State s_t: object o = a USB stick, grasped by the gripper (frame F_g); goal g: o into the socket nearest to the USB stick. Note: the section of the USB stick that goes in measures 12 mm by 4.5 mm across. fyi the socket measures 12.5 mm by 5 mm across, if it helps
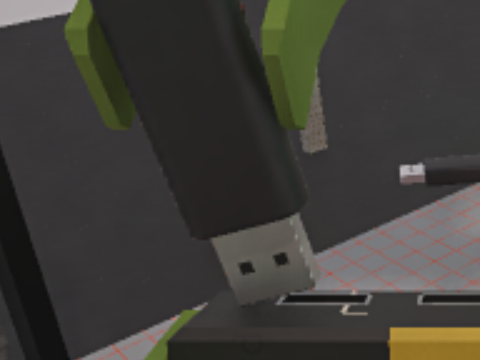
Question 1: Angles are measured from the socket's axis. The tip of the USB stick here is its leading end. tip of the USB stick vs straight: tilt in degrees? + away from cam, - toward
+7.4°
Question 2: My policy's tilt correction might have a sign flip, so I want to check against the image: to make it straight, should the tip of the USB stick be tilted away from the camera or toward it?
The tip should be tilted toward the camera.
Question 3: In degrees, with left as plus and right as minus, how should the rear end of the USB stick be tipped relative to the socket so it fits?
-17.2°
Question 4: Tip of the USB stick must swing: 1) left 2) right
1
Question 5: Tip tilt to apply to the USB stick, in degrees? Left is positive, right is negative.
+17.2°
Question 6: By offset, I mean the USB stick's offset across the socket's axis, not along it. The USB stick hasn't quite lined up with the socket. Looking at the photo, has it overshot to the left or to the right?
It has overshot to the left.
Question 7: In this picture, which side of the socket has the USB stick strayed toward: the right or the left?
It has strayed toward the left.
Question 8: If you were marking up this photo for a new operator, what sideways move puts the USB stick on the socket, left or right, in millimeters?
Right, 6.4 mm
